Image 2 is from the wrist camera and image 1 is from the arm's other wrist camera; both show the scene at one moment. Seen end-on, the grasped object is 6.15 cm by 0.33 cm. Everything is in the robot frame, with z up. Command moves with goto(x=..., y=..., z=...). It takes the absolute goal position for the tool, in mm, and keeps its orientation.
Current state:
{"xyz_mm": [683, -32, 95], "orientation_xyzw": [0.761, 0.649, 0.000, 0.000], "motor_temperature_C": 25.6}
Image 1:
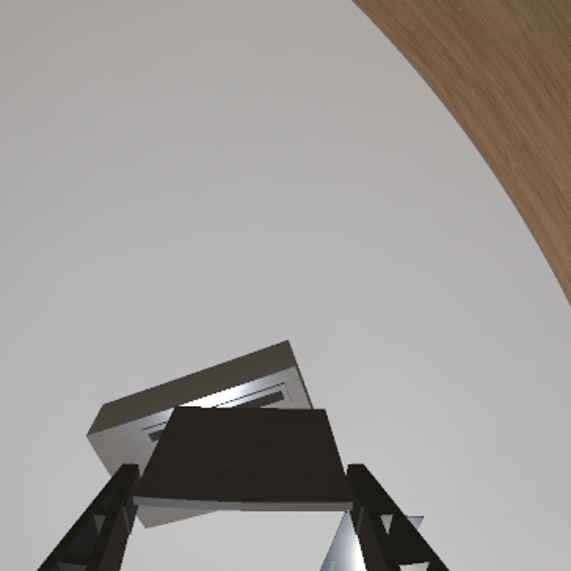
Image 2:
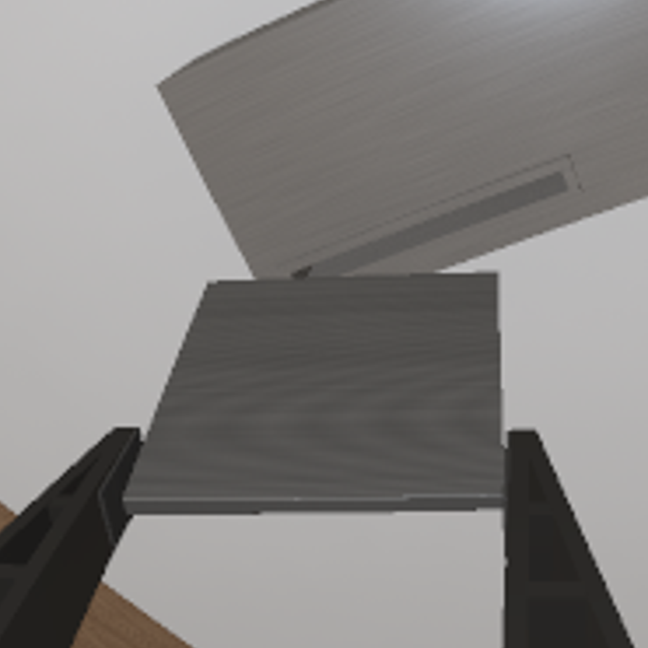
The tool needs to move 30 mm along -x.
goto(x=653, y=-32, z=95)
